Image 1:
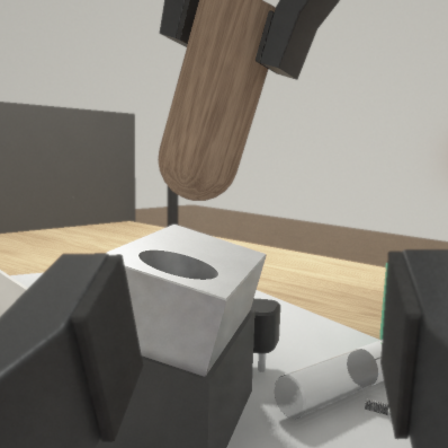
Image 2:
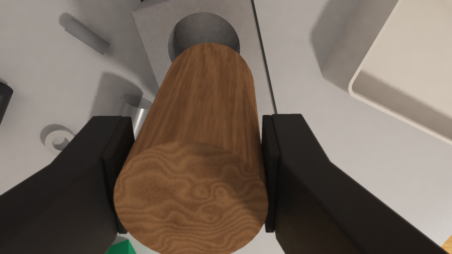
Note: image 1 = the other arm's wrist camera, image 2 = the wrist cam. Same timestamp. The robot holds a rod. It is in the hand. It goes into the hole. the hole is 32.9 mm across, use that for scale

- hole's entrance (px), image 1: [179, 264]
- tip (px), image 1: [187, 198]
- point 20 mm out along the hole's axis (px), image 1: [191, 217]
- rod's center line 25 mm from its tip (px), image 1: [205, 137]
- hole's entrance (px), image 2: [204, 49]
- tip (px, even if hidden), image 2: [212, 72]
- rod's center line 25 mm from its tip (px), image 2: [208, 99]
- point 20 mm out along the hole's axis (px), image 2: [201, 63]
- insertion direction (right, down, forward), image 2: [0.00, -0.47, 0.88]
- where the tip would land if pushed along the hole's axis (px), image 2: [214, 53]
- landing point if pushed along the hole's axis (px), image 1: [172, 259]
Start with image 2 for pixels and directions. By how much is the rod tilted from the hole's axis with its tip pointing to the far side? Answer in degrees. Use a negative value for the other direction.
-1
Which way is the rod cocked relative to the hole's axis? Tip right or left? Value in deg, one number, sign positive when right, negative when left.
1
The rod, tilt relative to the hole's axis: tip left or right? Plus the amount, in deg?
1 deg right
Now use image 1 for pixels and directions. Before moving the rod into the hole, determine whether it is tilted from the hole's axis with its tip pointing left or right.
left
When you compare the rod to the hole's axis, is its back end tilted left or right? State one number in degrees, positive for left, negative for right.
-2
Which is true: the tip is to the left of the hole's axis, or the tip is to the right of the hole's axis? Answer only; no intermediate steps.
left
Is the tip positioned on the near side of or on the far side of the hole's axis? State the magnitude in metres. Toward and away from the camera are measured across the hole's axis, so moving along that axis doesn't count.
0.0038 m to the far side
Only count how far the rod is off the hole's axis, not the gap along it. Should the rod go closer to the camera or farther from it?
Closer
